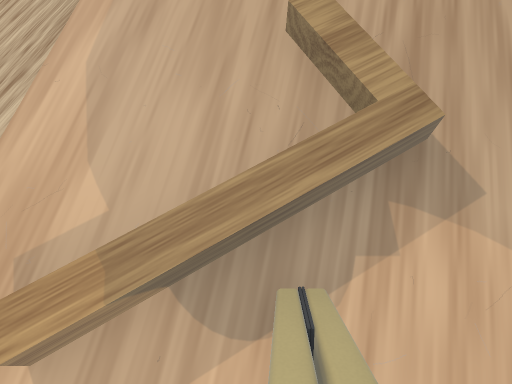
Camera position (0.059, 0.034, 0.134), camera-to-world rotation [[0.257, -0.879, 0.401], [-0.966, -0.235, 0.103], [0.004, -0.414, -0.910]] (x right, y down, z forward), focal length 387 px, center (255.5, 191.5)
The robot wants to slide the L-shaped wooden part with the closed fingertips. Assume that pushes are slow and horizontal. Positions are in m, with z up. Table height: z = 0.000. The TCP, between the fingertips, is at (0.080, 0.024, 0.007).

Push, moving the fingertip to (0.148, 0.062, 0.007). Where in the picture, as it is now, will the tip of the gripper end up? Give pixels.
(243, 111)

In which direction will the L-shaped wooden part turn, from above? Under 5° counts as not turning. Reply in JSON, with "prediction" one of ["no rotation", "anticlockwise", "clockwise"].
{"prediction": "clockwise"}

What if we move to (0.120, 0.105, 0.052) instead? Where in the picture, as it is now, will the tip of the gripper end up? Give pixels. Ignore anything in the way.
(61, 58)
